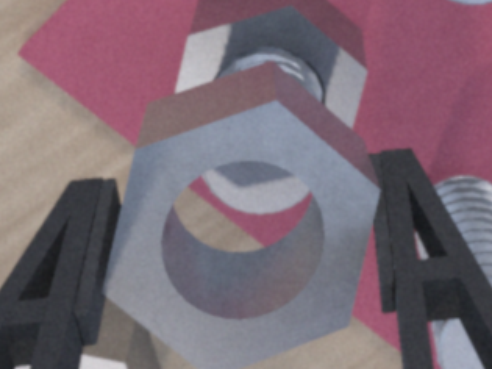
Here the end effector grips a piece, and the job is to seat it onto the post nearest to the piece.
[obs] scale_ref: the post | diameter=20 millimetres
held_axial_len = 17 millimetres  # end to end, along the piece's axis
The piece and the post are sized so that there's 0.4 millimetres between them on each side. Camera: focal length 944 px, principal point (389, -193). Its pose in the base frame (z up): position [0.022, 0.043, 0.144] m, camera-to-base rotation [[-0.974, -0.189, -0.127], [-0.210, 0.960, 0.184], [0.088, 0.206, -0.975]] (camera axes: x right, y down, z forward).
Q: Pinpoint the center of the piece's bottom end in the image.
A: (243, 182)

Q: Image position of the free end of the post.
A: (262, 161)

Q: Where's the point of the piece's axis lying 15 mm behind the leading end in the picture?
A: (243, 232)

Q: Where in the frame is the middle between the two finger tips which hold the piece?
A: (245, 180)

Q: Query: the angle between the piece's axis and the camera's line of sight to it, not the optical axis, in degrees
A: 24°

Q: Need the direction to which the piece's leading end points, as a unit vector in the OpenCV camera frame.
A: [-0.16, -0.05, 0.99]

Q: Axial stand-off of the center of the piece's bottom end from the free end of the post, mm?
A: 10 mm

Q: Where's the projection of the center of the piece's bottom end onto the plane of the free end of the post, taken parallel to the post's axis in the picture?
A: (247, 144)

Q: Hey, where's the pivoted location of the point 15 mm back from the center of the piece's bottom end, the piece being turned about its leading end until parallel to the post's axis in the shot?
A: (236, 250)

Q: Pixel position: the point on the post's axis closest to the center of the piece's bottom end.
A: (259, 201)

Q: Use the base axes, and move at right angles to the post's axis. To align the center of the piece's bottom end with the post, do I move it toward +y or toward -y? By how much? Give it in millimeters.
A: +y, 3 mm

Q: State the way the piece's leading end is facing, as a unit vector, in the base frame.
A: [0.03, 0.17, -0.98]

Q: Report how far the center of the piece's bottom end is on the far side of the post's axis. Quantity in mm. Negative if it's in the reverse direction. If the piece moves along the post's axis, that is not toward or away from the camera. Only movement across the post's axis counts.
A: -3

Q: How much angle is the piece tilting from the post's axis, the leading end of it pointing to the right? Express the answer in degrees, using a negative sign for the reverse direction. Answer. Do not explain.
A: -3

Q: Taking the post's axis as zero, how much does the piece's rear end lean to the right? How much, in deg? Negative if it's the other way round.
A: 3

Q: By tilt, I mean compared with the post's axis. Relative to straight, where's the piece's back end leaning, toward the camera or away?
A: It's leaning toward the camera.

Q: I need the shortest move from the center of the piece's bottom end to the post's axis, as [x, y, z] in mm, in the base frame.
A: [-2.8, 2.7, 0.0]

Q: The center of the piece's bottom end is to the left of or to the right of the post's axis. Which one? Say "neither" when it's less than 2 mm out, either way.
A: left

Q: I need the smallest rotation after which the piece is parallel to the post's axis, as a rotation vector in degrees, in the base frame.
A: [-10, 2, 0]
